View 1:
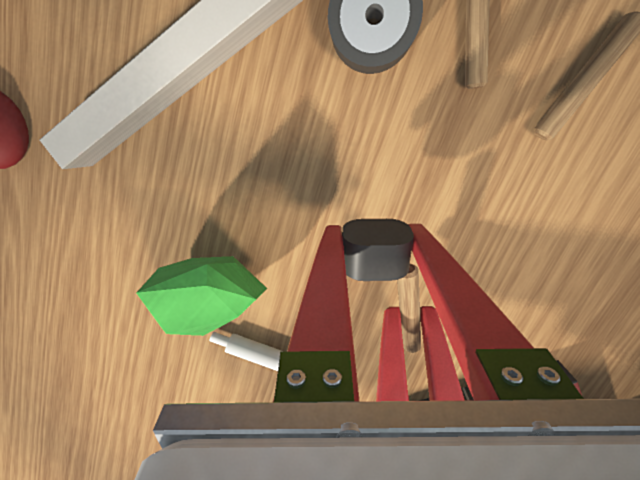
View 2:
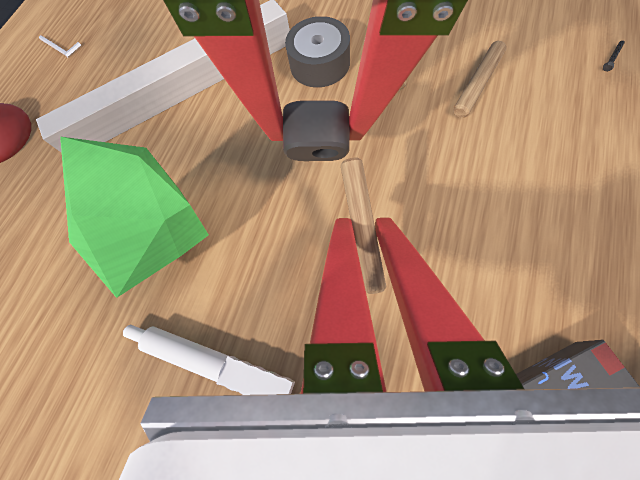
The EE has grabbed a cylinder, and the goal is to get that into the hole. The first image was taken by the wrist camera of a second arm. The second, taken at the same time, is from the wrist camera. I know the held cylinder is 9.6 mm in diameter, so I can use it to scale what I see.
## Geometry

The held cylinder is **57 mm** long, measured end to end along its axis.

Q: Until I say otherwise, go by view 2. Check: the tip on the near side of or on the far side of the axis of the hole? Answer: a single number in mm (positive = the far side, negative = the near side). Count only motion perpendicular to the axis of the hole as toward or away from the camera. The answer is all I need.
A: +3
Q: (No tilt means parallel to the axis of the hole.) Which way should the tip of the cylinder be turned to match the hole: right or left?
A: Right
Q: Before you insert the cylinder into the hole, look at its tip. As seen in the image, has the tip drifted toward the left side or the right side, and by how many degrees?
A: The left side, 9.8 degrees
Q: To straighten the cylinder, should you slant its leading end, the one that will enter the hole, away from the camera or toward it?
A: away
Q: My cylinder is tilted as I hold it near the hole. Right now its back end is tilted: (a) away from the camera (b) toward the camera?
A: a
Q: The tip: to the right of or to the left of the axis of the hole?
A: right
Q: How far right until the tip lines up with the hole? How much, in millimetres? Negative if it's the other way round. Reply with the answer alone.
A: -11
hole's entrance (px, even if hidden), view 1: (383, 268)
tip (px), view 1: (407, 268)
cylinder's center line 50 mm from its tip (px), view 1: (411, 338)
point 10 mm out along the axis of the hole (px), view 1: (381, 286)
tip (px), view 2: (350, 159)
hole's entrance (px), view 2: (325, 153)
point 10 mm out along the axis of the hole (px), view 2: (325, 176)
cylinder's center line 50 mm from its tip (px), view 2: (372, 274)
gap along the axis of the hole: 2 mm
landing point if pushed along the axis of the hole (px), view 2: (350, 155)
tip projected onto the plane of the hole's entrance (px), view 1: (407, 264)
